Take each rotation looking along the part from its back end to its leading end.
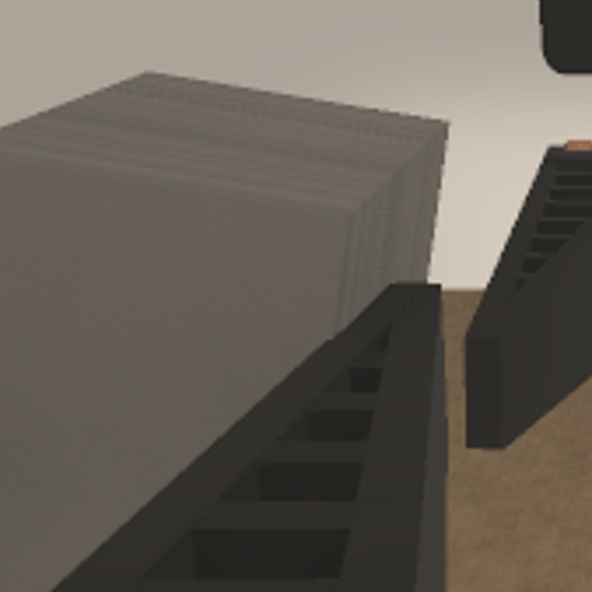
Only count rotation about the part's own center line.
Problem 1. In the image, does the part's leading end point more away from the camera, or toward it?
away
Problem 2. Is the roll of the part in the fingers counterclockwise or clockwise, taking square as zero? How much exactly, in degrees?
clockwise, 10 degrees
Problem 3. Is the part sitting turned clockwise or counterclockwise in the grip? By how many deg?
clockwise, 10 degrees
